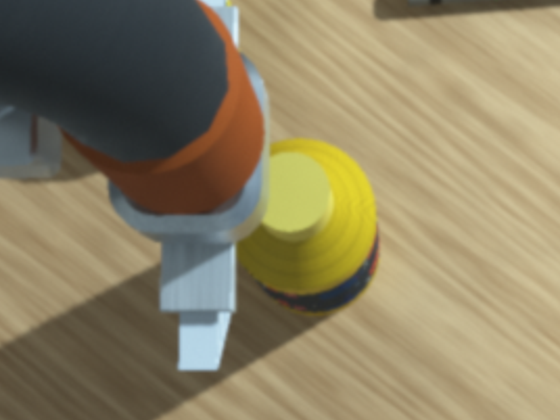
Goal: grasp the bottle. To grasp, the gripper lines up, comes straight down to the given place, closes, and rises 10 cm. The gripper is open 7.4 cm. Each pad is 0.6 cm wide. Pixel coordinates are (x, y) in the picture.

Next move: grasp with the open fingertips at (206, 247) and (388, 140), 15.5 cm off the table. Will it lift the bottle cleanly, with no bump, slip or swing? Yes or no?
Yes
